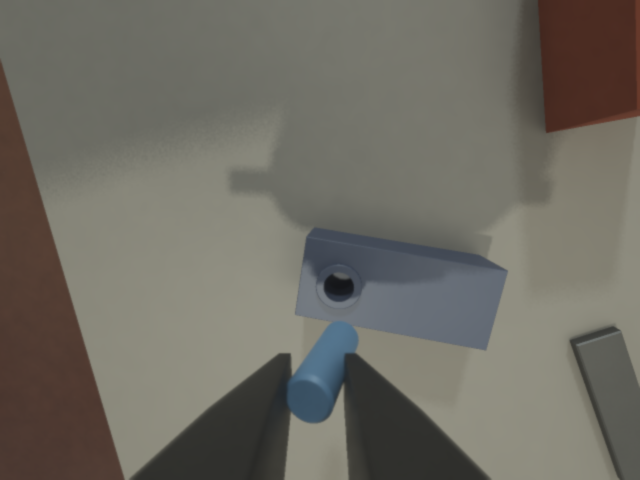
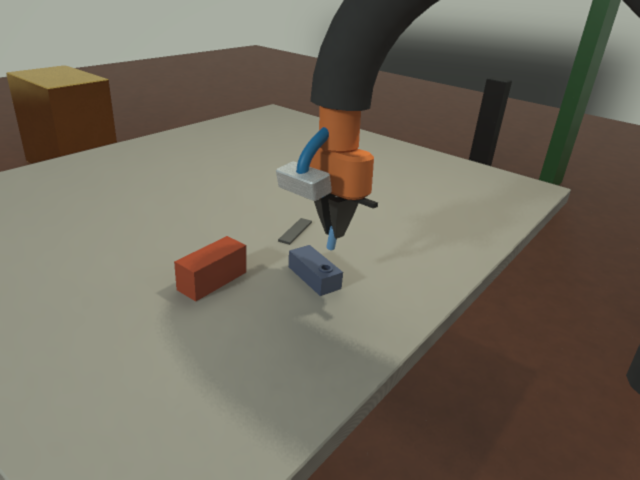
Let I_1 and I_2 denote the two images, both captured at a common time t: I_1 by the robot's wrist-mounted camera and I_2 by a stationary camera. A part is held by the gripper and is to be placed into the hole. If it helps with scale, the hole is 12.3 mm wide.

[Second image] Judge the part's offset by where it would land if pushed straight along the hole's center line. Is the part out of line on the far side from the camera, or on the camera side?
On the far side from the camera, 7 mm.
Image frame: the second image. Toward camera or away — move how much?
7 mm toward the camera.
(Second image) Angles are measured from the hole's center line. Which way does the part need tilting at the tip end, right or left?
Right
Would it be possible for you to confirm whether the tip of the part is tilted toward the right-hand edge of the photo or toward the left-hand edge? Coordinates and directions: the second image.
It is tilted toward the left-hand edge.
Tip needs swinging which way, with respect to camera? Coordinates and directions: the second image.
Toward the camera.
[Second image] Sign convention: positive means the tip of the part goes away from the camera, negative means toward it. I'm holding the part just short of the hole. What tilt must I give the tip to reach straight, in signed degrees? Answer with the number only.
-10
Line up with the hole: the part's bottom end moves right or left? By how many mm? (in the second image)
left, 4 mm
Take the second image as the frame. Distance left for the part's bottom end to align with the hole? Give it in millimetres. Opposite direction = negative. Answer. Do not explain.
4
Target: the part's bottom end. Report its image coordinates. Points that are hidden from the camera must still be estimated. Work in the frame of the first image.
[341, 337]
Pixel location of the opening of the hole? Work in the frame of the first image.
[338, 287]
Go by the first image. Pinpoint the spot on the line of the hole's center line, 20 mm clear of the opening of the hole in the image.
[336, 307]
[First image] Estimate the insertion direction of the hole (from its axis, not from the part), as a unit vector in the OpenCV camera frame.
[0.09, -0.17, 0.98]
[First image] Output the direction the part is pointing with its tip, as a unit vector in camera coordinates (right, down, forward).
[0.28, -0.09, 0.96]
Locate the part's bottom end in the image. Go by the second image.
[330, 247]
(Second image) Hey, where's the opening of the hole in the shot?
[325, 267]
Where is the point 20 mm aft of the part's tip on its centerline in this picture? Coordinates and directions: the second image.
[333, 236]
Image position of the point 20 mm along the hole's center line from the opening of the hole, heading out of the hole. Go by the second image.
[327, 254]
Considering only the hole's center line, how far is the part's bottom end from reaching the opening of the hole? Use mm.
26 mm
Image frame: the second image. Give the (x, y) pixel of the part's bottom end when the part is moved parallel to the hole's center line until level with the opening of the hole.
[329, 264]
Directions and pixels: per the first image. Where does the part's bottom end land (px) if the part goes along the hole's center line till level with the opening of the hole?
[343, 305]
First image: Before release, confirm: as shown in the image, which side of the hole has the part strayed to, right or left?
Right
